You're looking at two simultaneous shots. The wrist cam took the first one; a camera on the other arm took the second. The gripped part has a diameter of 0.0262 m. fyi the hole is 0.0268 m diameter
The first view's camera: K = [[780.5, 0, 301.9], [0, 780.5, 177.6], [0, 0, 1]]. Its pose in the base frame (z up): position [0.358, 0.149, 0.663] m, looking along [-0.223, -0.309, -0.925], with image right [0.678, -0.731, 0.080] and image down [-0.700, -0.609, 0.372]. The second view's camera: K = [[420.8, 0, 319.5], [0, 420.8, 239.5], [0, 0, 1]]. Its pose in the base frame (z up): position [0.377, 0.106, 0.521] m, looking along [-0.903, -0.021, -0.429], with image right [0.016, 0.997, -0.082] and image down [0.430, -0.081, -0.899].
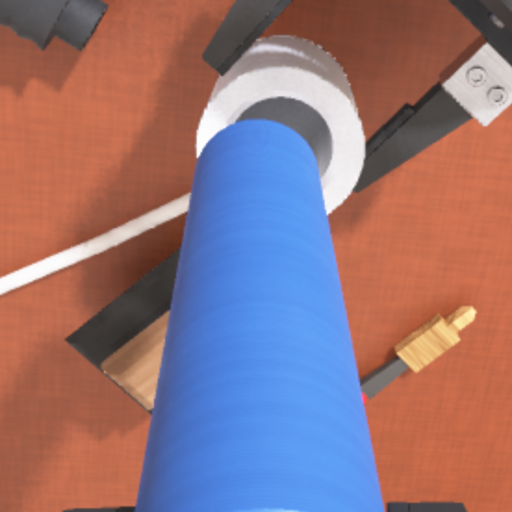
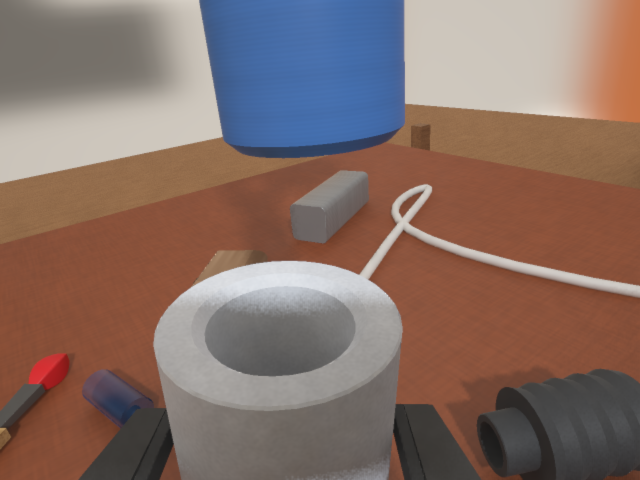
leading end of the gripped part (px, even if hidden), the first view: (256, 174)
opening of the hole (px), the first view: (280, 150)
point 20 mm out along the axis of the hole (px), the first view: (279, 176)
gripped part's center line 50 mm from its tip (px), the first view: (258, 301)
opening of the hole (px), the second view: (280, 315)
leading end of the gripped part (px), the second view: (314, 140)
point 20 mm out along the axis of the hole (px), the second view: (275, 209)
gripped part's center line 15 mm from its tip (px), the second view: (304, 27)
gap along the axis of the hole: 31 mm
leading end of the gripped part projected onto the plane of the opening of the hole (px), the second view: (316, 314)
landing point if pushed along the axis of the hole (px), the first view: (262, 133)
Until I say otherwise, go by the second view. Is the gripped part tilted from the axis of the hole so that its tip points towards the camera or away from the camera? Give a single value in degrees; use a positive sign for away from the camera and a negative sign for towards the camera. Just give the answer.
-1
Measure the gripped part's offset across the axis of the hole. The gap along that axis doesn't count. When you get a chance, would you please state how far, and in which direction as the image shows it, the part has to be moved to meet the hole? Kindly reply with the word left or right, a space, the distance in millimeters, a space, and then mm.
left 6 mm
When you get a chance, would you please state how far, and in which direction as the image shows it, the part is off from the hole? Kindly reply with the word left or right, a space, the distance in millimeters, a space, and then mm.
right 6 mm
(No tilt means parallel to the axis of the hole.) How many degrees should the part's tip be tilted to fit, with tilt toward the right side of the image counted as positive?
-5°
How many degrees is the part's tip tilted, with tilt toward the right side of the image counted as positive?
5°
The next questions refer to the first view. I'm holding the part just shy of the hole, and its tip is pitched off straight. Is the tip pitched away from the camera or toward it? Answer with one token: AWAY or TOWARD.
TOWARD
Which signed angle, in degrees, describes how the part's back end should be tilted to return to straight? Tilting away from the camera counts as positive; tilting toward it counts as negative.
-4°
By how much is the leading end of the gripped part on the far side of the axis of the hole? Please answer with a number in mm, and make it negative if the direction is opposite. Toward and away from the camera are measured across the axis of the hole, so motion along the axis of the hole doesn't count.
-4
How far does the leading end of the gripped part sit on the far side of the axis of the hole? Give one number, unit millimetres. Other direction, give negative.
-4
